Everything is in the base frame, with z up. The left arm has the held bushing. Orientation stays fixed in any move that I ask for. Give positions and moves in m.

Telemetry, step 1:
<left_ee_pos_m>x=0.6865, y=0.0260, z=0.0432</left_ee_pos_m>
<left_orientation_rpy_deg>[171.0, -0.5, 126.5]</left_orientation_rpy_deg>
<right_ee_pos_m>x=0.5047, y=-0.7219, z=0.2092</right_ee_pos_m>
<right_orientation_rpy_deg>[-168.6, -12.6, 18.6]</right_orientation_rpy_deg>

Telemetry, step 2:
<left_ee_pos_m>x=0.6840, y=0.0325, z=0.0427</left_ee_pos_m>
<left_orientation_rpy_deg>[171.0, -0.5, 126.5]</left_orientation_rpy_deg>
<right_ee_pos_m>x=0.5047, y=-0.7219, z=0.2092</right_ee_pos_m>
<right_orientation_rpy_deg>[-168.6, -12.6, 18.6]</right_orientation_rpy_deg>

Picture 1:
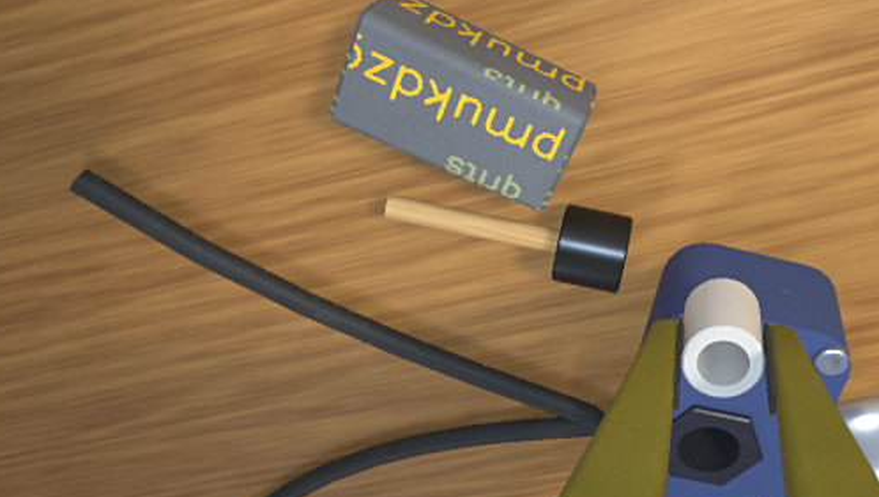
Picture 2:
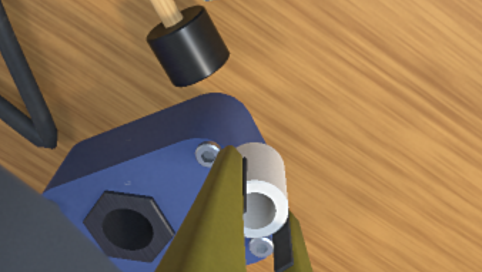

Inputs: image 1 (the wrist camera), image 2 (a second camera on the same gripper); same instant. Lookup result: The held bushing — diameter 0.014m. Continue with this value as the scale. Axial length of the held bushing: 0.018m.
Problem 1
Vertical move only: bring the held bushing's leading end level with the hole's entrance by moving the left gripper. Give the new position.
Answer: x=0.6840, y=0.0325, z=0.0353
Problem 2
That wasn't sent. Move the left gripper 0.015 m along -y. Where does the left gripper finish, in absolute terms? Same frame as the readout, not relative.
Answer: x=0.6840, y=0.0175, z=0.0427
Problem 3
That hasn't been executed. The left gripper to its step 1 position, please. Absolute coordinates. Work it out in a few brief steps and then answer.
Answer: Now at x=0.6840, y=0.0325, z=0.0427
Move by x=0.0025, y=-0.0065, z=0.0005
x: 0.6840 + 0.0025 = 0.6865
y: 0.0325 - 0.0065 = 0.0260
z: 0.0427 + 0.0005 = 0.0432
Final answer: x=0.6865, y=0.0260, z=0.0432
